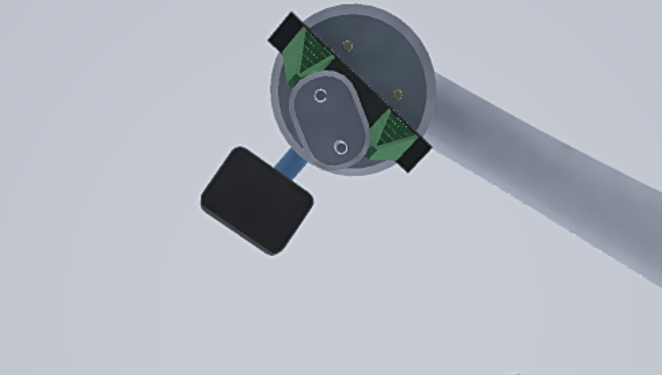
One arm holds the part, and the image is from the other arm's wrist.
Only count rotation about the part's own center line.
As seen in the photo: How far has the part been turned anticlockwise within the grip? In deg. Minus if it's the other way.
-26

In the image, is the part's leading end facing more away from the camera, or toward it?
toward

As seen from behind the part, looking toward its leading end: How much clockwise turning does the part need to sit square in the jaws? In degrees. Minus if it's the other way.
26

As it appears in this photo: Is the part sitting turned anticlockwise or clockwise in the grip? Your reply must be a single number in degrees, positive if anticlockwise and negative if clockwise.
-26

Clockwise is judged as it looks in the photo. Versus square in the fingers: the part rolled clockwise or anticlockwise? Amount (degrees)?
26° clockwise
